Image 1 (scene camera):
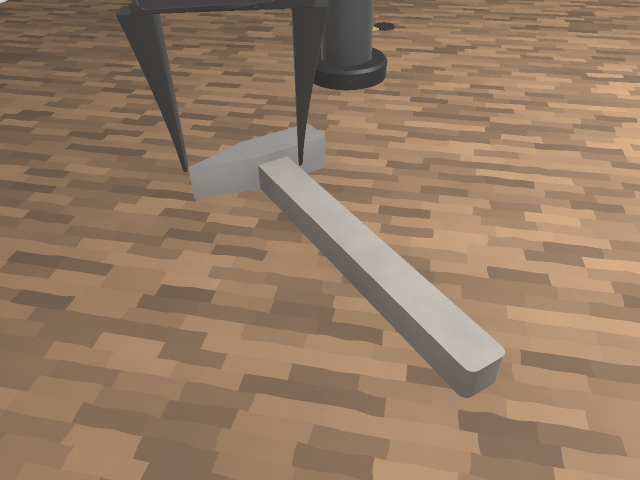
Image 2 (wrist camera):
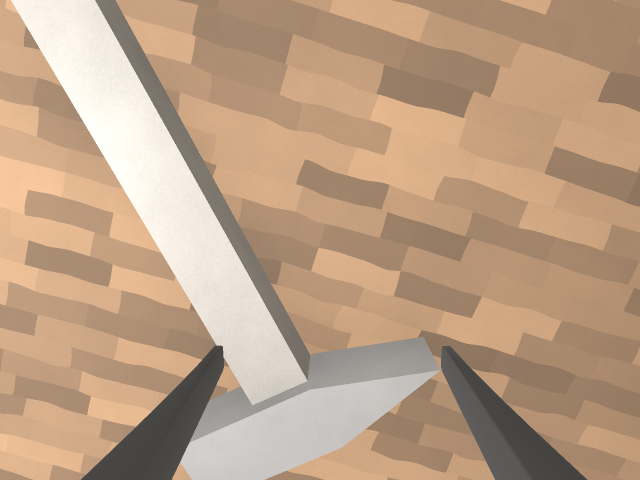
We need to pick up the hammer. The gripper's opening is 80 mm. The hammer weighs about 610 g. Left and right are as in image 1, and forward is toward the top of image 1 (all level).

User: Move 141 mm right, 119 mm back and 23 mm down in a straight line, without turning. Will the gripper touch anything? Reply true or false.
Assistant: true
